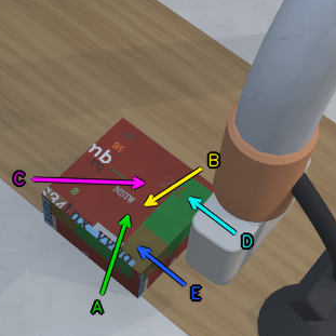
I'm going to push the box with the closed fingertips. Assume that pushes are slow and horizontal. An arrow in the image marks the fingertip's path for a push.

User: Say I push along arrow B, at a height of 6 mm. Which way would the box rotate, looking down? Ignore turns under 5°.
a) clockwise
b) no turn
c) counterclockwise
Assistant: b
